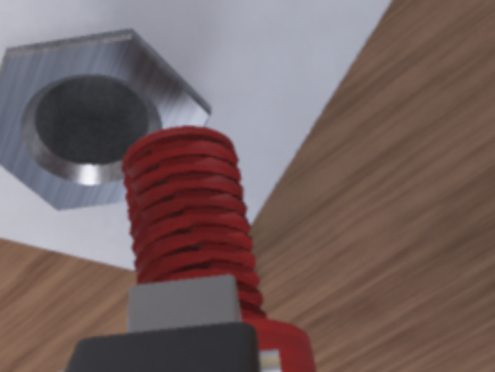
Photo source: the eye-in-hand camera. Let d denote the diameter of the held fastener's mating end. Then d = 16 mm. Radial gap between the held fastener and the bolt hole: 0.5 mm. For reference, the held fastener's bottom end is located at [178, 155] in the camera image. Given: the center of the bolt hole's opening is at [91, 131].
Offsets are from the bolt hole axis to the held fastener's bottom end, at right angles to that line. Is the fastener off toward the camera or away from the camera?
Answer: toward the camera
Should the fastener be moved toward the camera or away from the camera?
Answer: away from the camera
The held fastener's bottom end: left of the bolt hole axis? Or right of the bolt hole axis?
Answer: right
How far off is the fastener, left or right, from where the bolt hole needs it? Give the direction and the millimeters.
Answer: 12.3 mm right
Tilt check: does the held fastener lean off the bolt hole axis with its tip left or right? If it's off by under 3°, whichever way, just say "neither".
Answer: left
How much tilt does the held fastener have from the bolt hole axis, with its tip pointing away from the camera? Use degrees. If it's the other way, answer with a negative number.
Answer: -16
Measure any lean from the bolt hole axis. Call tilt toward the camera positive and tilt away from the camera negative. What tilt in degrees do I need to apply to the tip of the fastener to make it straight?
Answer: -16°
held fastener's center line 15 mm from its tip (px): [193, 253]
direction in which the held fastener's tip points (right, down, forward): [-0.09, -0.87, 0.49]
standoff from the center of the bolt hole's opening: 9.9 mm
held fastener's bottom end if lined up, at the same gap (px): [89, 177]
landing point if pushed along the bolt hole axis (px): [176, 110]
